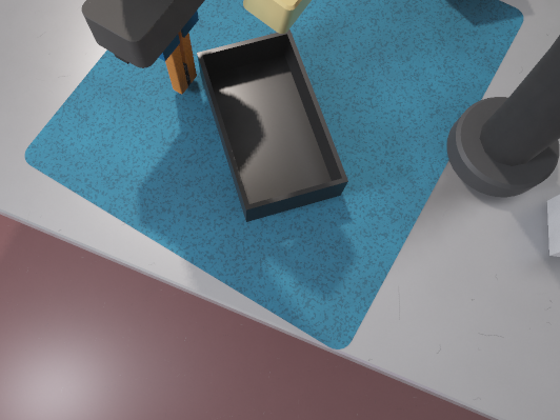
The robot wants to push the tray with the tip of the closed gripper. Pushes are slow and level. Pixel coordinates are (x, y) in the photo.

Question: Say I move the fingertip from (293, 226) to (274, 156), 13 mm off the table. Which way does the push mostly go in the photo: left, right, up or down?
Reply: up

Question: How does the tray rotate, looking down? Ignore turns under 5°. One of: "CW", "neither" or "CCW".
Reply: neither
